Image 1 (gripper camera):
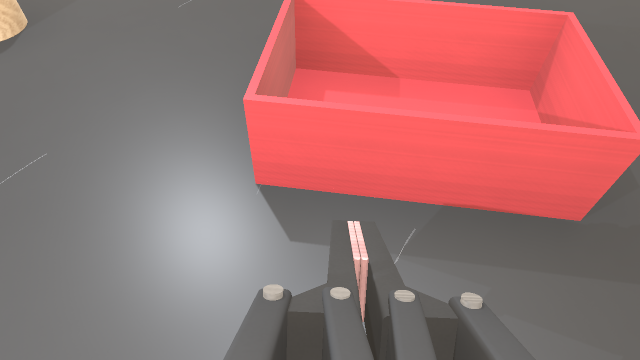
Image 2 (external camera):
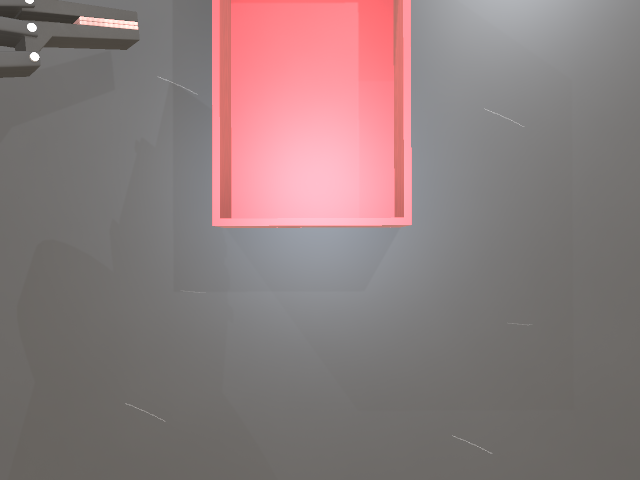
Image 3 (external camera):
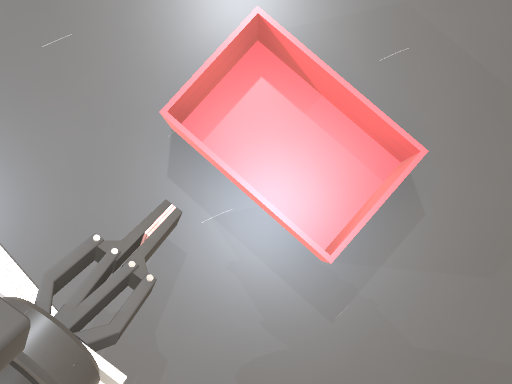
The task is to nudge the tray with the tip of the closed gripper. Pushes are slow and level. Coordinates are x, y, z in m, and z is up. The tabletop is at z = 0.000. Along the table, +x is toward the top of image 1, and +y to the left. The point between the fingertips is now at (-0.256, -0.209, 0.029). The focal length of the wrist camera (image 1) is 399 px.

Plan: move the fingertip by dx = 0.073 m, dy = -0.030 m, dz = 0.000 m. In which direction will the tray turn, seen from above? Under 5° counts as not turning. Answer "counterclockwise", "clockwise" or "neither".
neither

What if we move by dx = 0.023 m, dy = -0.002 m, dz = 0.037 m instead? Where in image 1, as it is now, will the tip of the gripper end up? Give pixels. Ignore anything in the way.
(363, 132)

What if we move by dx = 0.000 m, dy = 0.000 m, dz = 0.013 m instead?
(354, 227)
